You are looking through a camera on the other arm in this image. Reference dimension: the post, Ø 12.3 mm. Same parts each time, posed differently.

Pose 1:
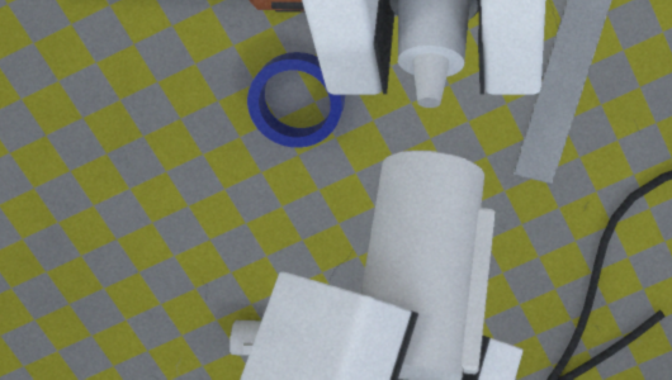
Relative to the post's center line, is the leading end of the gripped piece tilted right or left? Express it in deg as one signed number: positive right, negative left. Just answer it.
5

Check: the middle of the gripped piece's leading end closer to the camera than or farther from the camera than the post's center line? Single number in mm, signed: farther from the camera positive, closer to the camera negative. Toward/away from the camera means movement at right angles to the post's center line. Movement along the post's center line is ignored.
1.4

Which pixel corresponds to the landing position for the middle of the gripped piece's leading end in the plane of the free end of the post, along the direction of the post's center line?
(436, 107)

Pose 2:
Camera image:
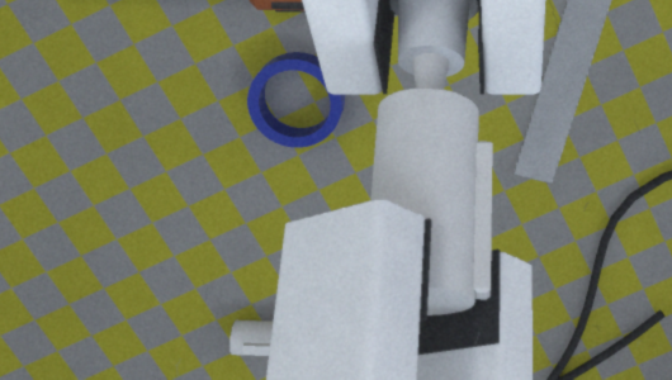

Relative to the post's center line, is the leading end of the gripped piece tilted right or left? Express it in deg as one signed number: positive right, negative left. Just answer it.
0

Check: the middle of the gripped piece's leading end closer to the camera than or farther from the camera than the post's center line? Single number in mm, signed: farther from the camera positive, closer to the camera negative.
0.0

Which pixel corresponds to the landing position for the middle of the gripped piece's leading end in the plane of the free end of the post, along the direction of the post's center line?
(429, 102)

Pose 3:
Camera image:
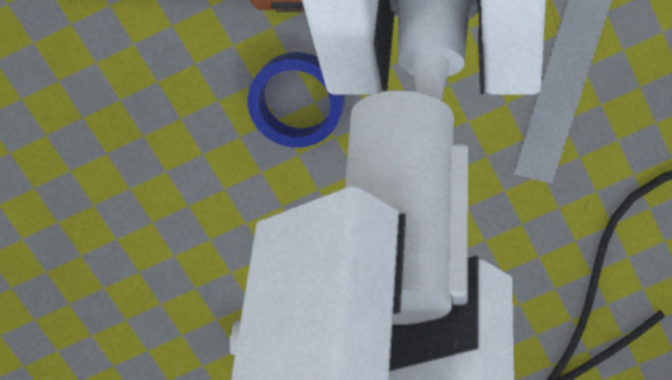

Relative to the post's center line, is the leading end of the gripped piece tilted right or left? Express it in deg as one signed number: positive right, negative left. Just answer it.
-1

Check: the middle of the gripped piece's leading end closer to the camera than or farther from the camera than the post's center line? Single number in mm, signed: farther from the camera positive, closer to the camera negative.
-1.4

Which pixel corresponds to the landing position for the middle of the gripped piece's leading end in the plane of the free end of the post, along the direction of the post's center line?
(403, 97)

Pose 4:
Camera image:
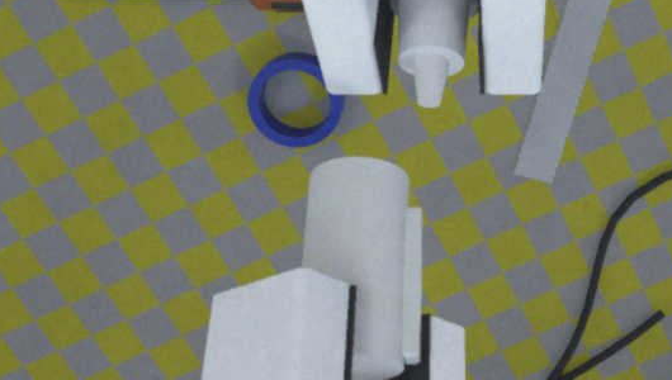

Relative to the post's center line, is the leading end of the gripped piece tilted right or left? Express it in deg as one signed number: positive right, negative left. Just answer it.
-2

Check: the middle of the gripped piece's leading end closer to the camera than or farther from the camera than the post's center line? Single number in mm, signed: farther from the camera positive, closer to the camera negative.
9.8

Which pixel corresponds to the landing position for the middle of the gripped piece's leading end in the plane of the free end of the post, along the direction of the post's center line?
(364, 124)
